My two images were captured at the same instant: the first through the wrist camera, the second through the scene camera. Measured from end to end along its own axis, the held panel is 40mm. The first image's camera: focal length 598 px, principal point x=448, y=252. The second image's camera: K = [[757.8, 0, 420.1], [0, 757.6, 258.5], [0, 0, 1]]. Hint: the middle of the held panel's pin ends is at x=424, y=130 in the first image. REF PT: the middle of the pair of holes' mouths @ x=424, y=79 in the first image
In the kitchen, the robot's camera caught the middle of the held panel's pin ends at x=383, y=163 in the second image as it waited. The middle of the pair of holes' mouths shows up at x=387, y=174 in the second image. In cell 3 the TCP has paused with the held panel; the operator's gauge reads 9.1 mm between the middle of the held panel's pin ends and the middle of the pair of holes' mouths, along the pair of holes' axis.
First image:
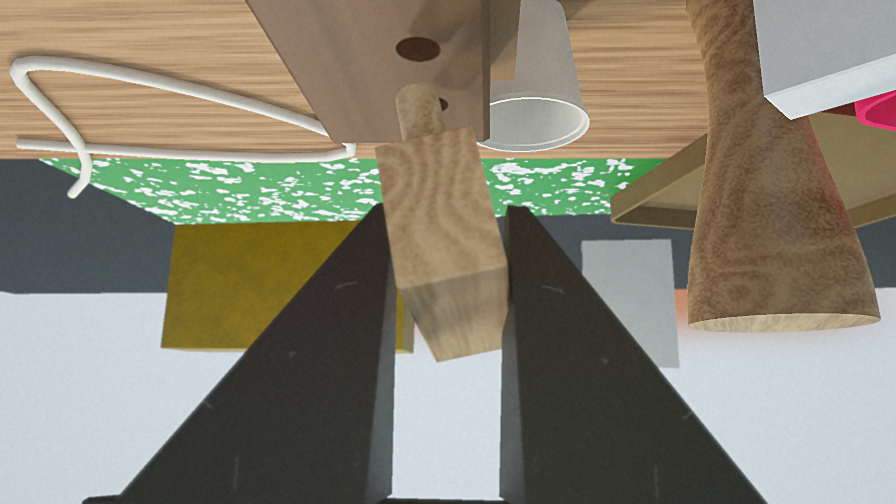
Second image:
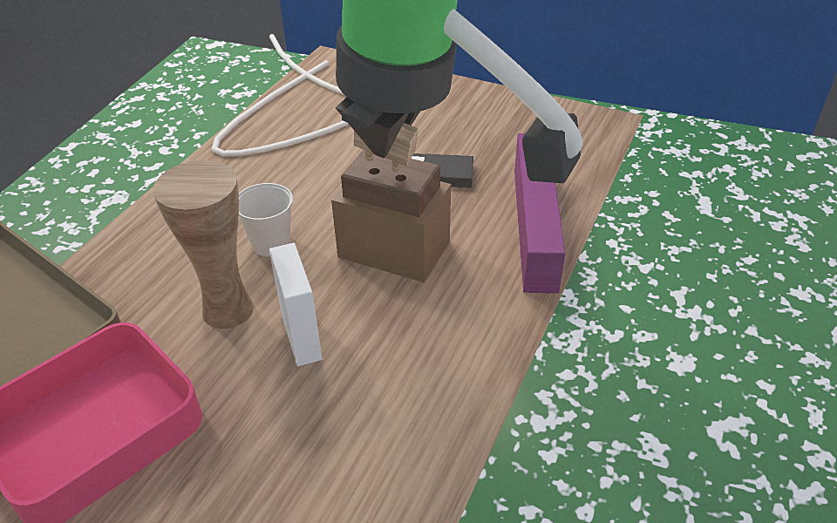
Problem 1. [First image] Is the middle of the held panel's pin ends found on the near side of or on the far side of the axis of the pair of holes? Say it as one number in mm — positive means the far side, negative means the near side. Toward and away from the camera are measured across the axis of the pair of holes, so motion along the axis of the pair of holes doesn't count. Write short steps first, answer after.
The first image: leading end at x=424, y=130, pair of holes at x=424, y=79
The second image: leading end at x=383, y=163, pair of holes at x=387, y=174
Let g be the gap along the axis, d the offset away from the first image's camera, and s the offset to the right in the first image
s ≈ 0.4 mm
In the first image it looks 9.4 mm out along the axis: 0.87 g + 0.49 d = 9.4
In the second image it looks -2.7 mm across the axis (right is positive): -0.83 d - 0.55 s = -2.7
Solving: g = 9.1 mm, d = 3.0 mm
Answer: 3.0
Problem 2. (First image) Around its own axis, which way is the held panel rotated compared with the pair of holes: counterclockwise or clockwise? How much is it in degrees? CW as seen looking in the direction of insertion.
counterclockwise, 2°
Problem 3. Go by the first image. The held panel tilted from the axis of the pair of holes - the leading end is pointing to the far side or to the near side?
far side
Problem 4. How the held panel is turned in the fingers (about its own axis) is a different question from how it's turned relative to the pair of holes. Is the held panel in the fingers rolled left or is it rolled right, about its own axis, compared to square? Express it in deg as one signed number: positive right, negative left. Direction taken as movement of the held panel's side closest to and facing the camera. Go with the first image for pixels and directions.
-7
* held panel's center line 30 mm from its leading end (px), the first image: x=453, y=269
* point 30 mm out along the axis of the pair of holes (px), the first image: x=420, y=230
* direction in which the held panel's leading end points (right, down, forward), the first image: [-0.18, -0.88, 0.44]
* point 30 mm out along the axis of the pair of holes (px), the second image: x=385, y=138
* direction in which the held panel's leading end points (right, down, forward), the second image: [-0.10, 0.52, 0.85]
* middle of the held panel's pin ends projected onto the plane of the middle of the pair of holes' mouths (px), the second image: x=383, y=173
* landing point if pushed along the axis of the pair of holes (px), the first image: x=426, y=87
